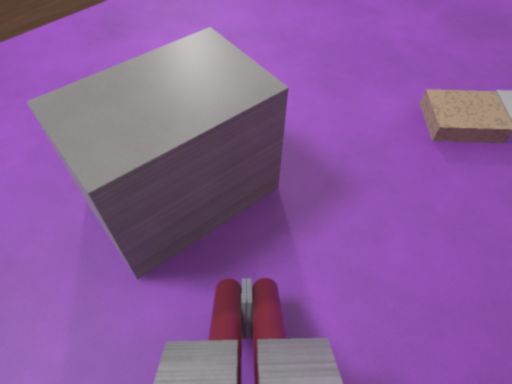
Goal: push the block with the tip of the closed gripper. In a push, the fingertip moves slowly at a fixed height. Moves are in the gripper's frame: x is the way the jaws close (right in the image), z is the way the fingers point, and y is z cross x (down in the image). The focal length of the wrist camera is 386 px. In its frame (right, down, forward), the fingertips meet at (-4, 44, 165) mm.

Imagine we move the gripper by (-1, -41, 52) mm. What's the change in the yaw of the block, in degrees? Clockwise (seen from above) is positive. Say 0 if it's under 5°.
-23
